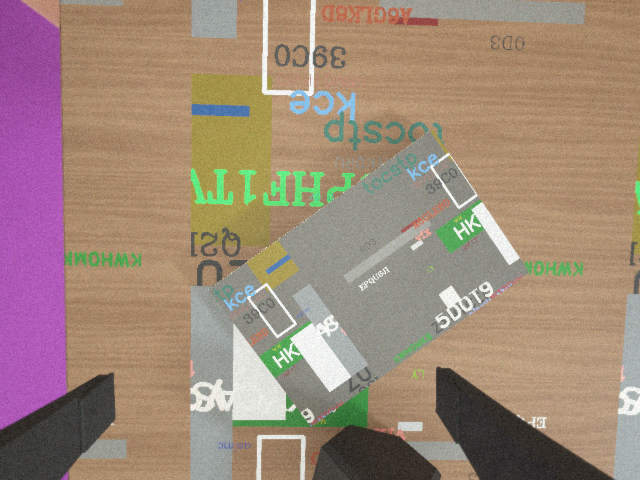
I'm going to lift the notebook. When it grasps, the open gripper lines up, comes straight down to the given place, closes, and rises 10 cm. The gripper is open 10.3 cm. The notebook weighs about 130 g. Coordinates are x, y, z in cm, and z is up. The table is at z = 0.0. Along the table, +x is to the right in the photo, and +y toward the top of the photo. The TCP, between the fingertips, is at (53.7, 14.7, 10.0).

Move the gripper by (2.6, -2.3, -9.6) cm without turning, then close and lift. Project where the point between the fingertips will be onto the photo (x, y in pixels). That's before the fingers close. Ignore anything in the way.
(337, 357)

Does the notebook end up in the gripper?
No.
